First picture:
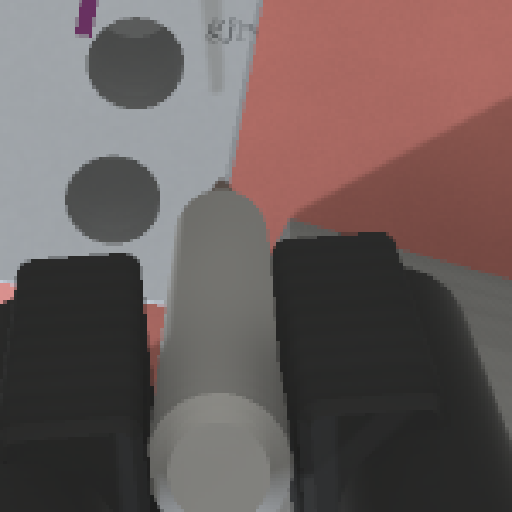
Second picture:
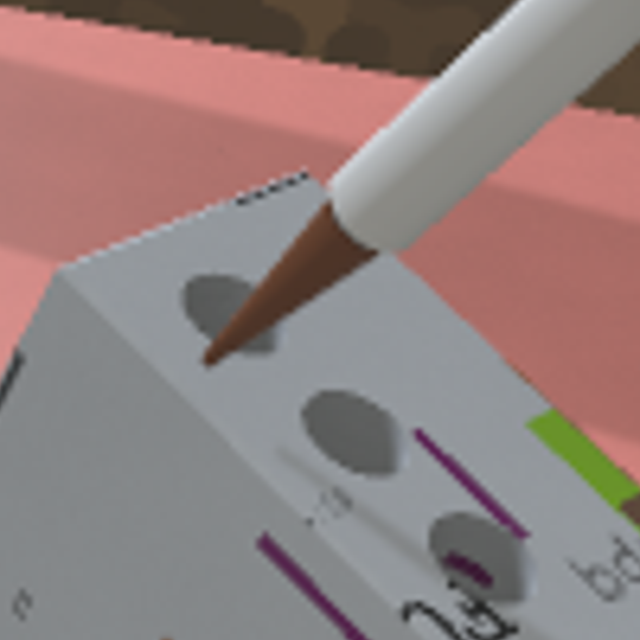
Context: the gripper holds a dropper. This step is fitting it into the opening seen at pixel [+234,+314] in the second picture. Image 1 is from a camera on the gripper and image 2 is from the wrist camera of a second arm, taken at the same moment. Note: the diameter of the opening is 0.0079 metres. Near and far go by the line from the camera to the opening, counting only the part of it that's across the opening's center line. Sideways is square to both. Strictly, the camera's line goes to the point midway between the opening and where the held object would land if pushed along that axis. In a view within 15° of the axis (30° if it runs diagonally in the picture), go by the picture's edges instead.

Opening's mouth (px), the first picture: [113, 200]
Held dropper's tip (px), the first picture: [222, 185]
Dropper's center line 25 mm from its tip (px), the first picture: [221, 260]
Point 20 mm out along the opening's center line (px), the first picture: [110, 323]
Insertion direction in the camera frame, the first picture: [0.00, -0.23, 0.97]
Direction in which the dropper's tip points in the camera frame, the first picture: [0.05, 0.00, 1.00]
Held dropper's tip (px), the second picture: [206, 361]
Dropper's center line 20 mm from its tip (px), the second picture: [392, 191]
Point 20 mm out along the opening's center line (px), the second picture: [353, 103]
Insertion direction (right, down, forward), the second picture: [-0.30, 0.72, 0.62]
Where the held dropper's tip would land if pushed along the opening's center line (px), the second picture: [193, 385]
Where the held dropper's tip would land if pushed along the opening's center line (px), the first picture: [220, 173]
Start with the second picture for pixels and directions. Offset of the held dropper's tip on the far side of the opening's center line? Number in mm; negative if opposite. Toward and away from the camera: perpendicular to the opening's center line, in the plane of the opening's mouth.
-9.2
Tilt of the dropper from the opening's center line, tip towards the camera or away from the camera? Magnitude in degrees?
0.8 deg away
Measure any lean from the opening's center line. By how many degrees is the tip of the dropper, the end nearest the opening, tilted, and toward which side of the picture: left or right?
14.1° to the left
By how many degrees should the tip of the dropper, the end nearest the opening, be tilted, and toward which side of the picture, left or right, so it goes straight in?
14.1° to the right
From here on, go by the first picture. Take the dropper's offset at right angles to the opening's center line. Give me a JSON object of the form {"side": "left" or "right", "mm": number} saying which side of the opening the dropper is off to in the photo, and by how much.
{"side": "right", "mm": 9.0}
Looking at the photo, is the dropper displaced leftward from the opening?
No
